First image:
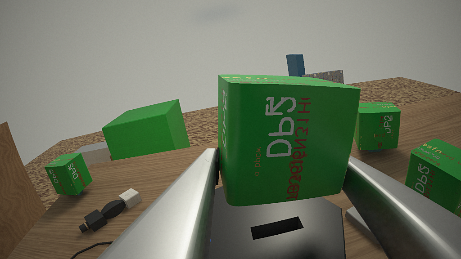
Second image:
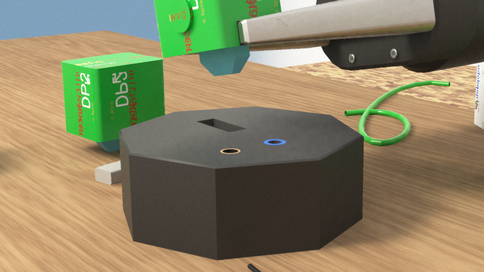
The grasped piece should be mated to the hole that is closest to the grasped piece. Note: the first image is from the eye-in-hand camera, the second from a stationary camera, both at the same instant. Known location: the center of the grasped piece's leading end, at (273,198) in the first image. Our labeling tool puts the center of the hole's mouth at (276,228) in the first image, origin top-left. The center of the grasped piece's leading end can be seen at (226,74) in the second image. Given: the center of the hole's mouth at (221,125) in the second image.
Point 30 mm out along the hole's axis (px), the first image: (272,183)
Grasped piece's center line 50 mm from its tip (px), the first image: (283,90)
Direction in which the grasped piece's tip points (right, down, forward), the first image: [-0.02, 0.95, 0.30]
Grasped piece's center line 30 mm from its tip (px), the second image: (217,11)
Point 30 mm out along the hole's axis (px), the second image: (219,62)
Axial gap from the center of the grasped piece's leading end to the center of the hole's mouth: 24.1 mm
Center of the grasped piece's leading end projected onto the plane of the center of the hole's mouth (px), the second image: (228,124)
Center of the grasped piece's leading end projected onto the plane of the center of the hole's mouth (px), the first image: (276,232)
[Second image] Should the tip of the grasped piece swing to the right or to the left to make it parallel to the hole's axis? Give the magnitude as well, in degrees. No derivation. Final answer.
Left, 7 deg
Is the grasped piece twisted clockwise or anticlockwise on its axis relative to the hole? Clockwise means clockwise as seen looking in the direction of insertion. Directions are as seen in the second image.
Anticlockwise
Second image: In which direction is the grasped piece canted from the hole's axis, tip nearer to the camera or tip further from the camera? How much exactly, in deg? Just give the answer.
Nearer, 9 deg
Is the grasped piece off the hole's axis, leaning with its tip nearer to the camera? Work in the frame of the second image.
Yes
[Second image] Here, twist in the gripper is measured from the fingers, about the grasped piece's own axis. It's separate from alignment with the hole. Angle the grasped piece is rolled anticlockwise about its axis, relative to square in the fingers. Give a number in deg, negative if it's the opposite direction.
8
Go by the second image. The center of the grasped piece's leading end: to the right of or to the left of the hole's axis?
Right
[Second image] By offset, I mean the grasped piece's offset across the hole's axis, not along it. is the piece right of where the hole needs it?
yes
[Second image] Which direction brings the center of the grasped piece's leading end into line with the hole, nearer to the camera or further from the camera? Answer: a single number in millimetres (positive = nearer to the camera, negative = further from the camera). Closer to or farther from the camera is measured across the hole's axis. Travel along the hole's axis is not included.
1.1
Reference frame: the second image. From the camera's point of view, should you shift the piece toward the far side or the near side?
The near side
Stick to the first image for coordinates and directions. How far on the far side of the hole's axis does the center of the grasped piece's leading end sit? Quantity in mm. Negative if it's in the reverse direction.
-3.4
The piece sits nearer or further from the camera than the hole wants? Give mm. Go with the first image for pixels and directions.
Nearer, 3.4 mm.
